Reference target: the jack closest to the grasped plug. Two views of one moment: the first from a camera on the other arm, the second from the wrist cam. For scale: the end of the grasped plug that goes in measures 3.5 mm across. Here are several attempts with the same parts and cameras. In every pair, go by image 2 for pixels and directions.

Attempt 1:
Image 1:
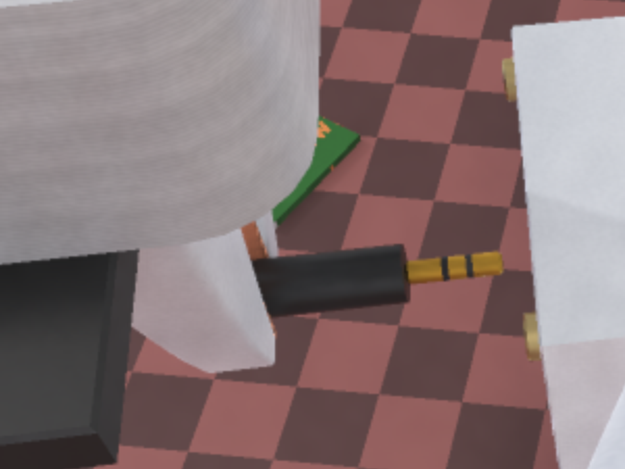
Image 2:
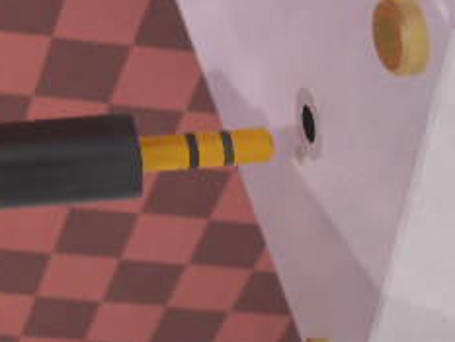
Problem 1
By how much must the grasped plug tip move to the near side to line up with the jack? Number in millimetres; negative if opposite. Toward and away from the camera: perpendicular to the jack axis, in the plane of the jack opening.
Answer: -2.1
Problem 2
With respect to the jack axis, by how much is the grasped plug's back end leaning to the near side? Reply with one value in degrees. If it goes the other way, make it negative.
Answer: 0

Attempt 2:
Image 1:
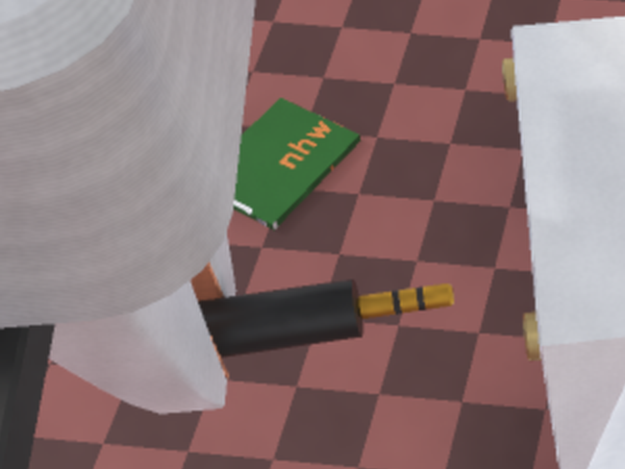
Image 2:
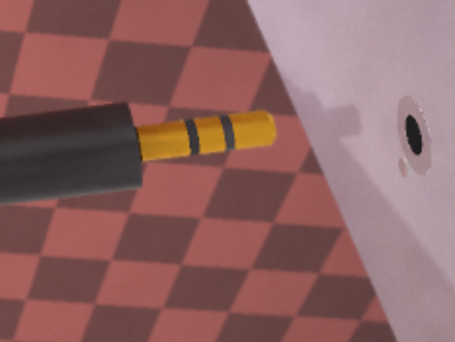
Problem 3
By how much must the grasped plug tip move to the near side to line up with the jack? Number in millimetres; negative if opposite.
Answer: 2.0
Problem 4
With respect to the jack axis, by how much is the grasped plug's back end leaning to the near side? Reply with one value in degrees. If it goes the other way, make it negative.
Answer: -2

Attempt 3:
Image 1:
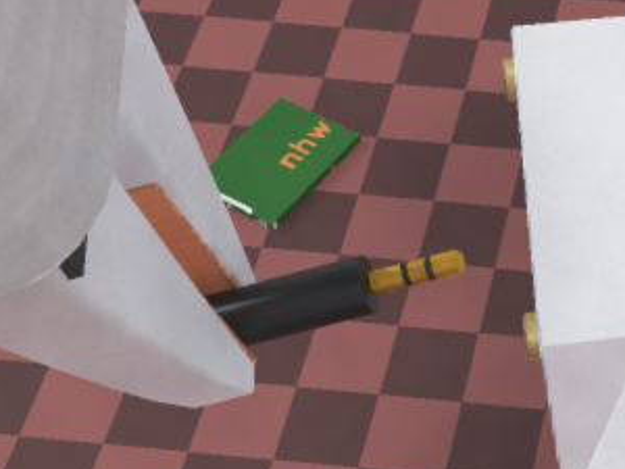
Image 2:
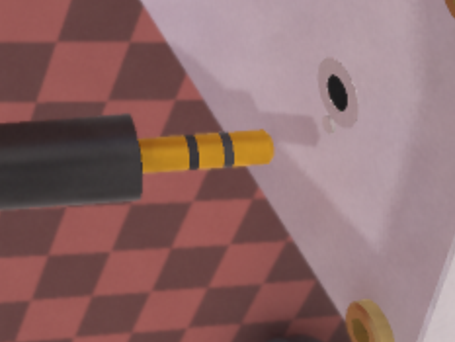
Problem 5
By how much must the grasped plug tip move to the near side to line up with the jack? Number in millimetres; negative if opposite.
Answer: -3.1
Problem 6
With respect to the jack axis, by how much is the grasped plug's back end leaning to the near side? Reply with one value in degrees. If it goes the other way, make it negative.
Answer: -8

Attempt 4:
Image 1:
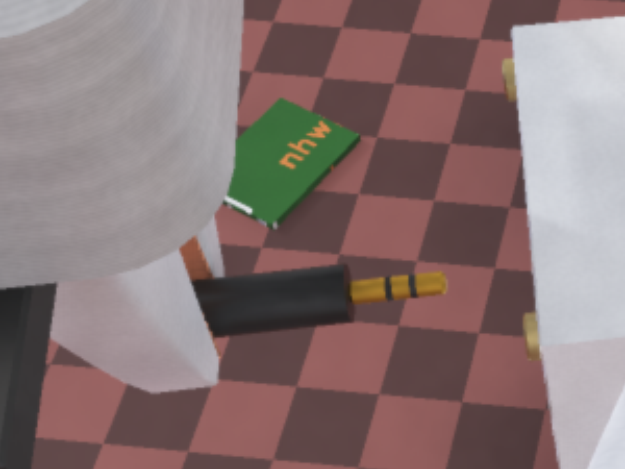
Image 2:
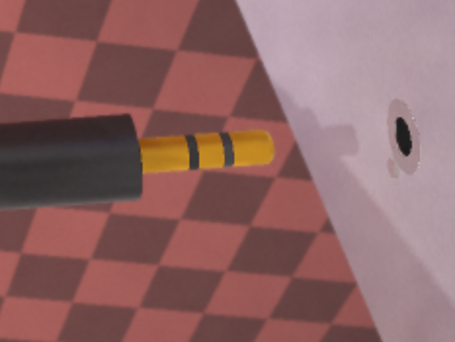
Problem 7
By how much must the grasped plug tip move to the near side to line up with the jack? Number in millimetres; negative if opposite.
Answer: 0.0
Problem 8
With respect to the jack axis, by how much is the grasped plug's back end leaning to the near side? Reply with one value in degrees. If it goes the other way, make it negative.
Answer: 0
